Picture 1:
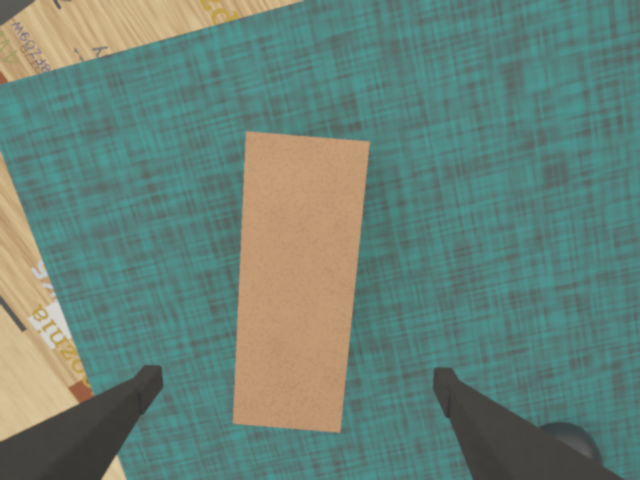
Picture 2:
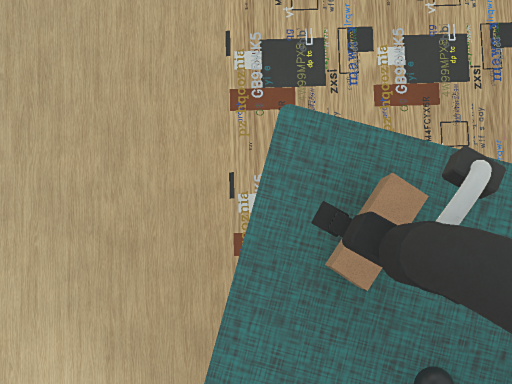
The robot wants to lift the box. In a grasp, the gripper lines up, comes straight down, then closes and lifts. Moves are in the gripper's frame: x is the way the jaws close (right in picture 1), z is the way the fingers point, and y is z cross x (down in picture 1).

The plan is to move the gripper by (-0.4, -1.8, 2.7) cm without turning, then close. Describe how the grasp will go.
It's held firmly, and lifts cleanly.

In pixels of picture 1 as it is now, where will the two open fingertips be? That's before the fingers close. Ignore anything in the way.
(177, 298) and (407, 299)

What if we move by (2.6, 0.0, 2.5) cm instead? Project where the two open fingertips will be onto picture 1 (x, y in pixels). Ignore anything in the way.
(254, 343) and (484, 344)

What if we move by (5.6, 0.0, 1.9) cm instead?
(331, 351) and (573, 353)

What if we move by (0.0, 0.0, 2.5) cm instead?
(188, 343) and (416, 344)

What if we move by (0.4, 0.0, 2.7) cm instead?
(199, 341) and (425, 342)
